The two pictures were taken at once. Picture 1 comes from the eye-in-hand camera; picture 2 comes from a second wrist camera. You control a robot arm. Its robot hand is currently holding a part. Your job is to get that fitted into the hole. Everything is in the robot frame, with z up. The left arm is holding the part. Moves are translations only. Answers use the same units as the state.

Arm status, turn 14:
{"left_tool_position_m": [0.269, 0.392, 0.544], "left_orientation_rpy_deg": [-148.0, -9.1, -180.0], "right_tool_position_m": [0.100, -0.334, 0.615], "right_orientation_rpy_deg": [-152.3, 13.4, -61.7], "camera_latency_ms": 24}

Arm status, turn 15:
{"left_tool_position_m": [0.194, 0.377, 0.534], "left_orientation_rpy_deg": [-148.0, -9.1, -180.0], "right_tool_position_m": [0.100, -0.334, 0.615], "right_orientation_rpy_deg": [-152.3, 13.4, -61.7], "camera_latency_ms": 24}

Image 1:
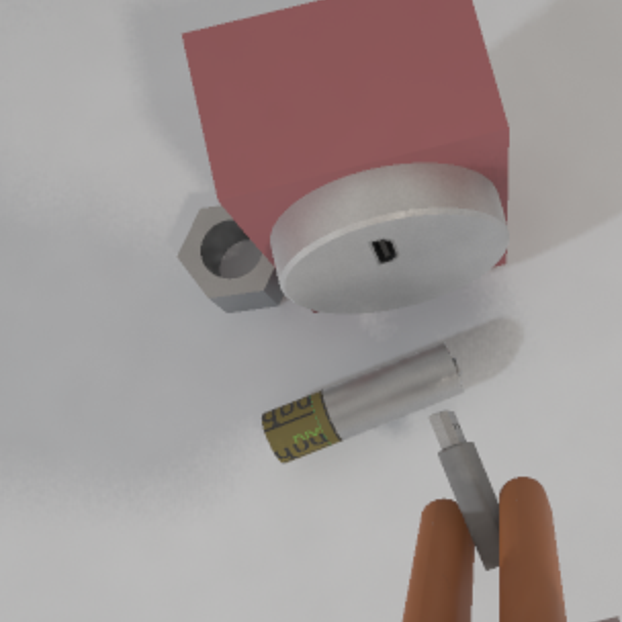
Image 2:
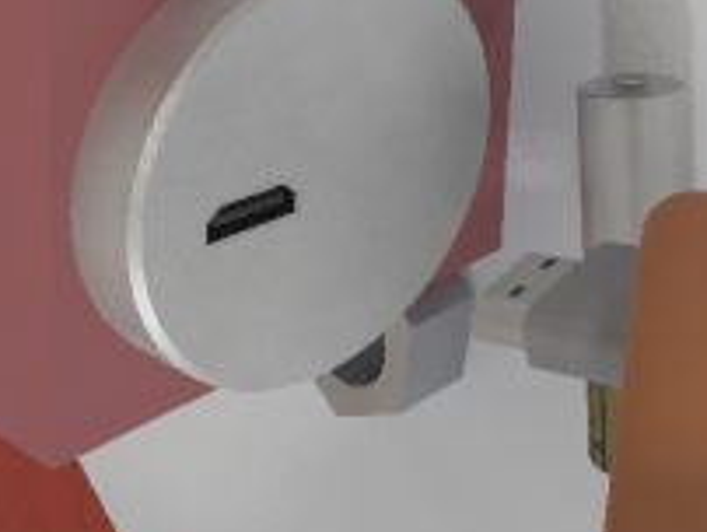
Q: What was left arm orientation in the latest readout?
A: [-148.0, -9.1, -180.0]
